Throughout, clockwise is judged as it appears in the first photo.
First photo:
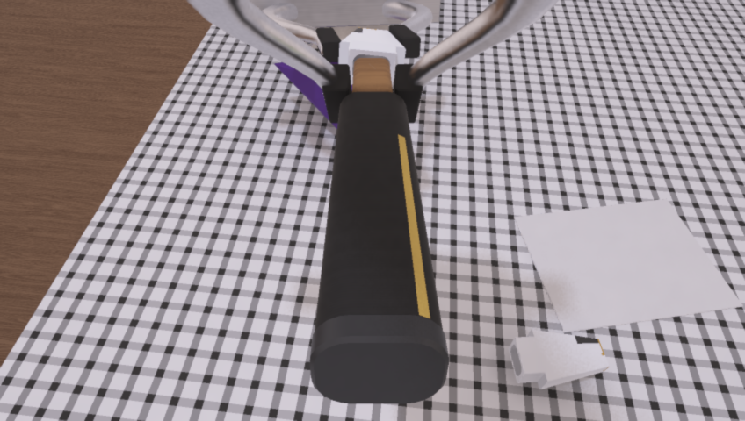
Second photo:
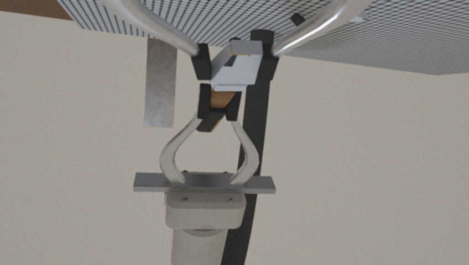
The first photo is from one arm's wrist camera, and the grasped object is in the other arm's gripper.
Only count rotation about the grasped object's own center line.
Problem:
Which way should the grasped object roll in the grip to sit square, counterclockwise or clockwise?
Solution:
Counterclockwise
